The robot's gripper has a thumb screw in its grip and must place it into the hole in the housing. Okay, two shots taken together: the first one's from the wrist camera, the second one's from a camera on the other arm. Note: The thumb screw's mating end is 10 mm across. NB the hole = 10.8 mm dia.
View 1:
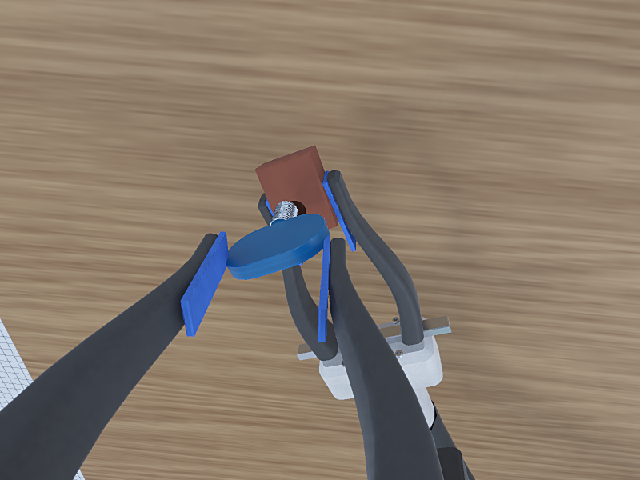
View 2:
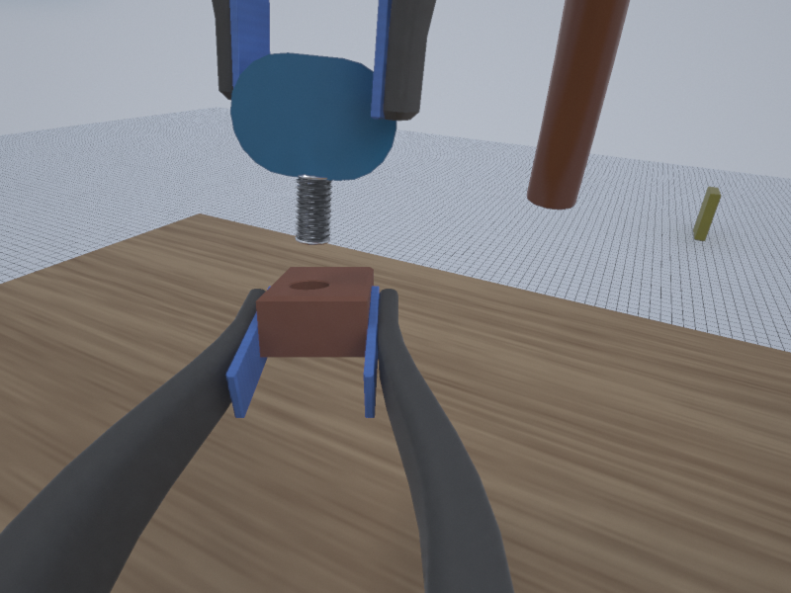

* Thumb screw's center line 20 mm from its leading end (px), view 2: (314, 166)

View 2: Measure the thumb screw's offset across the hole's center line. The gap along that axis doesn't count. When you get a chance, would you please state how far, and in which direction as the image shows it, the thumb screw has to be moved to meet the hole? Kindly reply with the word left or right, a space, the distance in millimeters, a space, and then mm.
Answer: left 1.5 mm
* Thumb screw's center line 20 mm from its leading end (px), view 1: (280, 230)
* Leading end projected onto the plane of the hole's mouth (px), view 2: (314, 280)

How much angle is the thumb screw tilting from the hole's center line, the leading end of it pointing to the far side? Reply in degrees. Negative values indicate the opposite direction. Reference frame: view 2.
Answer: 9

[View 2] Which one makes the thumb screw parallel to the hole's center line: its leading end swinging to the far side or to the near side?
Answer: Near side
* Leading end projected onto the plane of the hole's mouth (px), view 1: (292, 202)
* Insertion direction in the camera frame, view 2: [0.00, 0.96, 0.26]
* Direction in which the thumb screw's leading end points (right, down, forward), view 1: [0.04, -0.48, 0.88]
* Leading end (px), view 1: (286, 210)
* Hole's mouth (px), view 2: (309, 284)
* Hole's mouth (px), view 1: (294, 211)
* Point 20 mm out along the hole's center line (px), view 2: (306, 210)
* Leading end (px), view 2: (312, 240)

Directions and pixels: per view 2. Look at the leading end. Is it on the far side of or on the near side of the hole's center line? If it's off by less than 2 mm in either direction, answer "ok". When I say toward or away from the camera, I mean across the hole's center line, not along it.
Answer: Far side

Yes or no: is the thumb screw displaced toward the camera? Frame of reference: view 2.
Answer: No

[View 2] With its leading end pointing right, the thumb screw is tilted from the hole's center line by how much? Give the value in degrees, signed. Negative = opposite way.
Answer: -4

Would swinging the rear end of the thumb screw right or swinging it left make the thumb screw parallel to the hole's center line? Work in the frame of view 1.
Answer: Left

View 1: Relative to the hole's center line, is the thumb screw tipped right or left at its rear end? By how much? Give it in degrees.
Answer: 8 degrees right

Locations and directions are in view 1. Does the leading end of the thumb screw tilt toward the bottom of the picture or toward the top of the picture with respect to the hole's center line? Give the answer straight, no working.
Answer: Up
